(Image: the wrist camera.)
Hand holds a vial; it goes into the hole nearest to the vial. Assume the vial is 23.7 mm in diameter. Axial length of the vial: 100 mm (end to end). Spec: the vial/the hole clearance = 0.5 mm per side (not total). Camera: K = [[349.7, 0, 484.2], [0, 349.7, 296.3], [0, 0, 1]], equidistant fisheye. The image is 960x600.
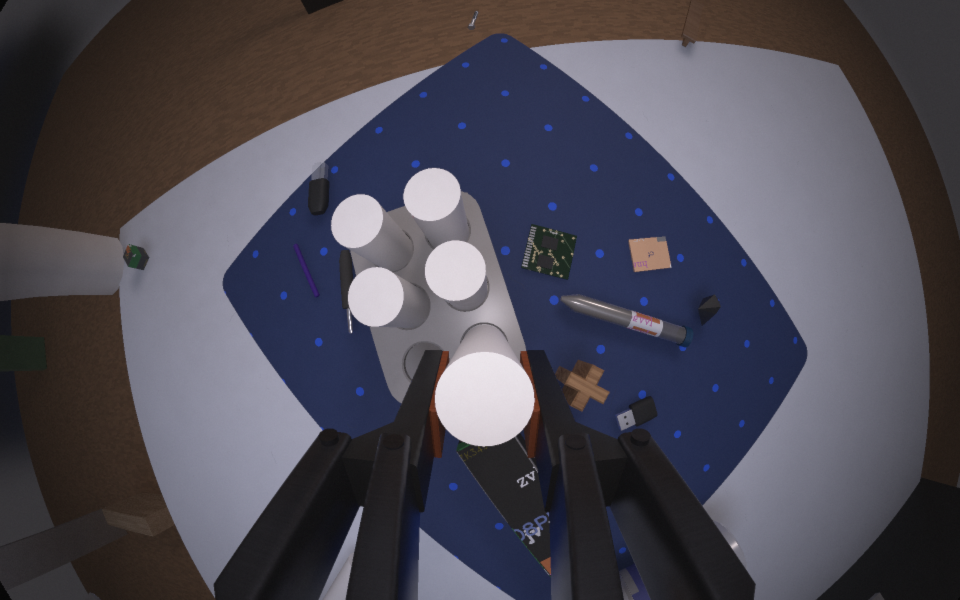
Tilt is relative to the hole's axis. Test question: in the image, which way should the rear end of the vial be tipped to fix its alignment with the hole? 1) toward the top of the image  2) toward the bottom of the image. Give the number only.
1
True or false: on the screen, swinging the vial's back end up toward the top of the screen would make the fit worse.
False
